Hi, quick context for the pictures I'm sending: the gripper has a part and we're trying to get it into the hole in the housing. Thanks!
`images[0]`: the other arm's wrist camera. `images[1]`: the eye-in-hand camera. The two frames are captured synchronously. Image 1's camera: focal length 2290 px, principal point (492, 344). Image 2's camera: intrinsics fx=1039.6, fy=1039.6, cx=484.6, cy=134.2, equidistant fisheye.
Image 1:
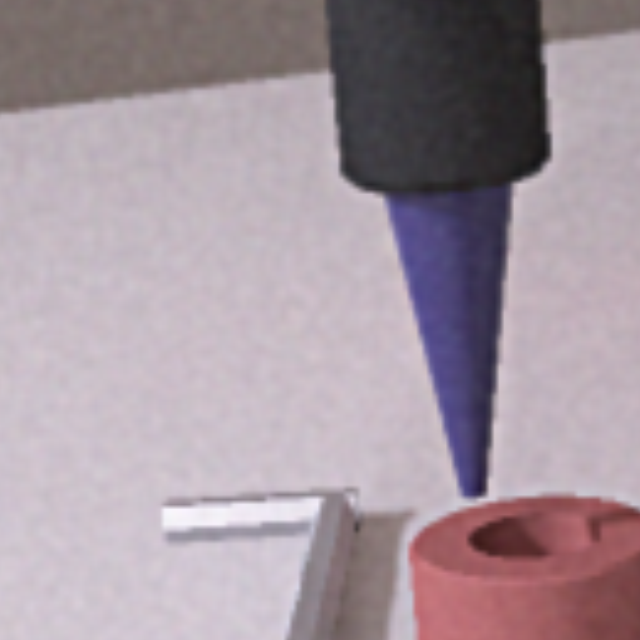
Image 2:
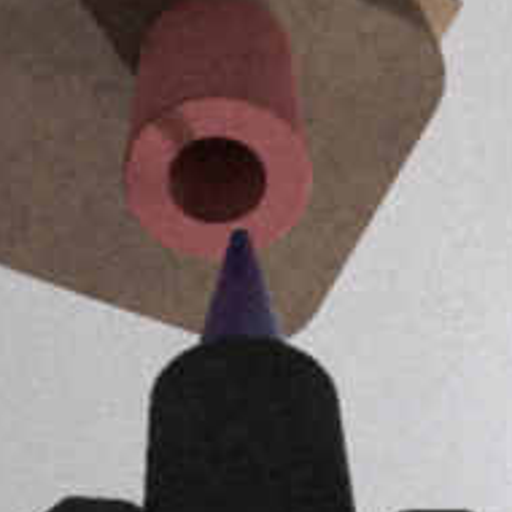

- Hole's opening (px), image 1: (534, 535)
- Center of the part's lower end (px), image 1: (474, 494)
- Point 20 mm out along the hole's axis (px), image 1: (516, 294)
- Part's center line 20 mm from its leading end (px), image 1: (453, 248)
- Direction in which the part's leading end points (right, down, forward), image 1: [0.08, 0.97, 0.23]
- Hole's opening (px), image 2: (216, 181)
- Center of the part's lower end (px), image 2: (240, 236)
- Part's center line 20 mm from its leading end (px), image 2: (242, 359)
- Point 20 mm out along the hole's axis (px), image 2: (218, 292)
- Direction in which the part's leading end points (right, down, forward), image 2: [-0.20, -0.47, 0.86]
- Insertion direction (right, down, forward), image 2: [-0.23, -0.47, 0.86]
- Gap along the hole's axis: 4 mm
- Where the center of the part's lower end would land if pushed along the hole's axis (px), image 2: (239, 214)
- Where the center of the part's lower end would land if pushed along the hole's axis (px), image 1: (478, 546)
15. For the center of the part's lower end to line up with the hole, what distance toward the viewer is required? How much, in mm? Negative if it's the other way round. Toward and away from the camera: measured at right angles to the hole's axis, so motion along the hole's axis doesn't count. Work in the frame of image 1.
-2
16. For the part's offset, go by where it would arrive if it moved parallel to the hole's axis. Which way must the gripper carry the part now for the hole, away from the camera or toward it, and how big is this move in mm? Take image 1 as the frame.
Away from the camera, 2 mm.
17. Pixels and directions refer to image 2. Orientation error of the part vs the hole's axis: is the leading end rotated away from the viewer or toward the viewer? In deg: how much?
0°
